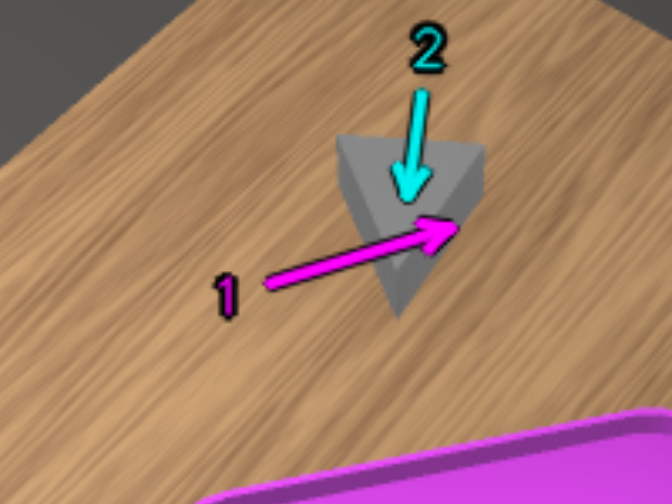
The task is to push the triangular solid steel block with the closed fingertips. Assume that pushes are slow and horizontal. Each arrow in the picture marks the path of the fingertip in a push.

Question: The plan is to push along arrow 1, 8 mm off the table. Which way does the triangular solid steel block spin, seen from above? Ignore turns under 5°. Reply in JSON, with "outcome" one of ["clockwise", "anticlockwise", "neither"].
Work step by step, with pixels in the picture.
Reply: The push goes from (270, 283) to (450, 228).
In the picture, it goes mostly right.
The center of mass is at (406, 207). Projected to the push's height, it's at (406, 219).
The push's line passes below the center of mass.
Pushing right, below the center of mass, turns it counterclockwise.
Answer: {"outcome": "anticlockwise"}
